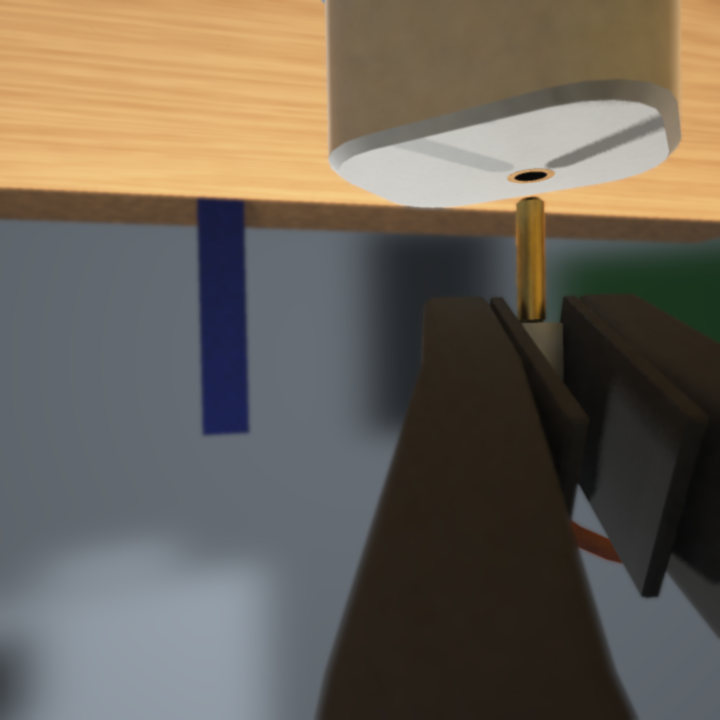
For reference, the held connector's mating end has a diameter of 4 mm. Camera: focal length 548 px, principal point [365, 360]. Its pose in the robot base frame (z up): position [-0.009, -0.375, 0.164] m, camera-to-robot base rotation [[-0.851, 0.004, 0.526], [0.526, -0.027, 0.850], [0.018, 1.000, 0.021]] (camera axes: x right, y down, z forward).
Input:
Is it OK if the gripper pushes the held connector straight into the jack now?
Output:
Yes. It's lined up and straight, so push it straight in.

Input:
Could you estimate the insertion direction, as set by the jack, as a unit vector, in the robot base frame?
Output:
[0.00, 0.00, -1.00]

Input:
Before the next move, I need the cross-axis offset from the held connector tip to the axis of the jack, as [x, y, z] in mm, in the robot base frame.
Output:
[-0.1, 0.2, 0.0]
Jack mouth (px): [530, 176]
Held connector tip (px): [530, 199]
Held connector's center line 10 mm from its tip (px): [530, 268]
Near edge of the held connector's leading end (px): [529, 196]
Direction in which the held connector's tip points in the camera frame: [-0.02, -1.00, -0.02]
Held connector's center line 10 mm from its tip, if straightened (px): [530, 268]
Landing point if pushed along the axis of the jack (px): [529, 175]
